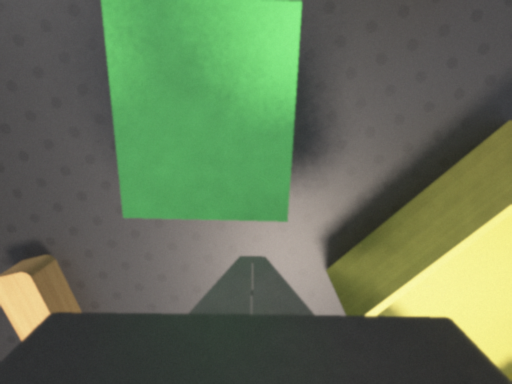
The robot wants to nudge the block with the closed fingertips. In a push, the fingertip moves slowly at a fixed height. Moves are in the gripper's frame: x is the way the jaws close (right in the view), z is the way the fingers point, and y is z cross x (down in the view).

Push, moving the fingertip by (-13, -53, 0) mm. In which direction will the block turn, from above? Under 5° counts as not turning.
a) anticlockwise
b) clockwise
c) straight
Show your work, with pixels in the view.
The push goes from (252, 264) to (224, 159).
In the view, it goes mostly up.
The center of mass is at (217, 118).
The push's line passes through the center of mass.
Pushing up, through the center of mass, slides it with almost no turn.
Answer: c
